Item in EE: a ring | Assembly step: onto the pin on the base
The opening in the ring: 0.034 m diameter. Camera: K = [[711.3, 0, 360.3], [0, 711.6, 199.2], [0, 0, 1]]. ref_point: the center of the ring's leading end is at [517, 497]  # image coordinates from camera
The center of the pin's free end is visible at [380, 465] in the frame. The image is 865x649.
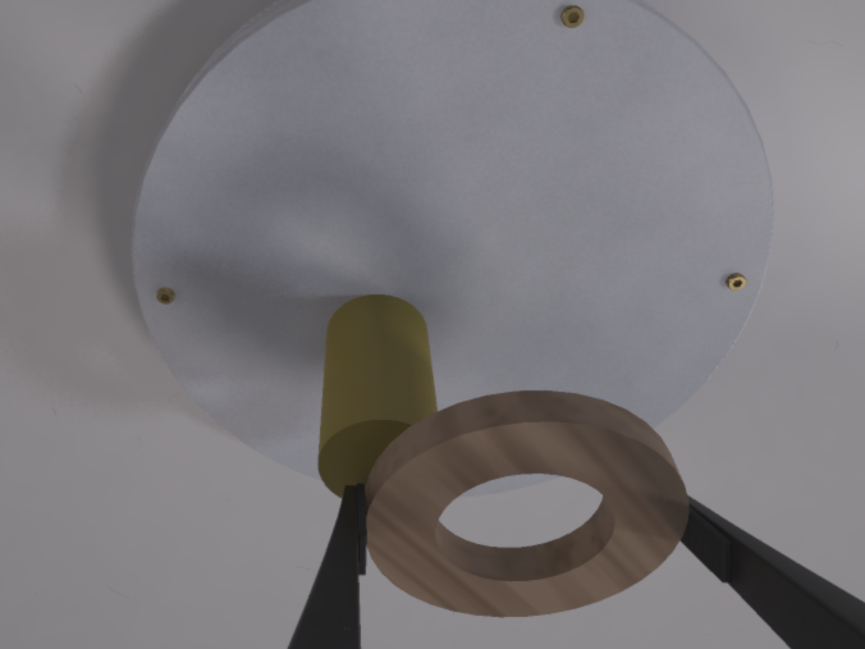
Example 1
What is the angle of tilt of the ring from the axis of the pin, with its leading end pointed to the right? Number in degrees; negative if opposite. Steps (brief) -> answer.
Leading end at [517, 497]
10 mm back along its center line: [527, 544]
If it were straight, that would be at [527, 542]
The difference has a component of 0.5 px to the left
At about 5.39 px/mm, that's 0.5 / 5.39 = 0.1 mm
Its back end leans asin(0.1 / 10) = 1° that way, so its leading end points to the right
Answer: +1

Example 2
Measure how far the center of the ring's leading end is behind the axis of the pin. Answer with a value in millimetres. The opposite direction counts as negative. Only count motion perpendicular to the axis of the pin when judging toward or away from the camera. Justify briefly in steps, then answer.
Leading end at [517, 497], pin at [380, 465]
Gap along the axis ≈ 4.6 mm
Pushed straight on, it lands at [513, 478]
Its miss has a component of 26.0 px away from the viewer
Scale that way ≈ 3.4 px/mm
Offset = 26.0 / 3.4 = 7.6 mm
Answer: +7.6

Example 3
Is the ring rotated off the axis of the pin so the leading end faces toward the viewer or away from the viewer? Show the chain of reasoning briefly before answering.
If it were straight, the ring would be seen about 52° from end-on
It's seen about 55° from end-on
Its back end leans 55 - 52 = 3° away from the viewer, so its leading end points toward the viewer
Answer: toward

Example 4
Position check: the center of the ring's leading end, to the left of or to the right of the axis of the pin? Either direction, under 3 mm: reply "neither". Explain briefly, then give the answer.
Leading end at [517, 497], pin at [380, 465]
Gap along the axis ≈ 4.6 mm
Pushed straight on, it lands at [513, 478]
Its miss has a component of 129.6 px to the right
Scale that way ≈ 4.91 px/mm
Offset = 129.6 / 4.91 = 26.4 mm
Answer: right

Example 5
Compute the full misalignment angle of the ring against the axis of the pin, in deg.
3
